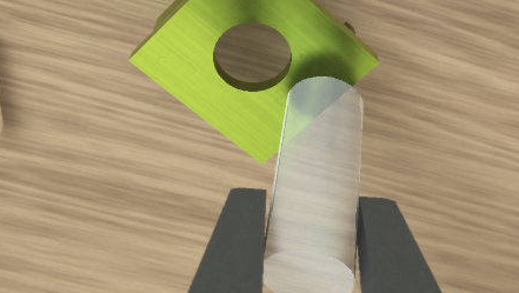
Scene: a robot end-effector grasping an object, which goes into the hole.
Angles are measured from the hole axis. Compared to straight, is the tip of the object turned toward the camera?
Yes
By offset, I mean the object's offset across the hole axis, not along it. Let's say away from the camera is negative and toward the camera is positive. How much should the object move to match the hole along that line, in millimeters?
+11 mm
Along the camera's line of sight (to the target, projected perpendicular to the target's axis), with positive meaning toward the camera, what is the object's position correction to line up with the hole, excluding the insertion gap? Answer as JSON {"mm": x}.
{"mm": 11}
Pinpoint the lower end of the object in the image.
(325, 101)
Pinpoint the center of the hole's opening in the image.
(252, 57)
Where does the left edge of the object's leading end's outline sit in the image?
(291, 98)
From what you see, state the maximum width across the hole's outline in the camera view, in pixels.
79
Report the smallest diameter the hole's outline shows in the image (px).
69
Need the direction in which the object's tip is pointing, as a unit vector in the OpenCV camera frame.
[0.14, -0.61, 0.78]
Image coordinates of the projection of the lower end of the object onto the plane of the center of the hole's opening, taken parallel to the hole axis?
(324, 93)
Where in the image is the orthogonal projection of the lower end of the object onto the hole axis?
(251, 64)
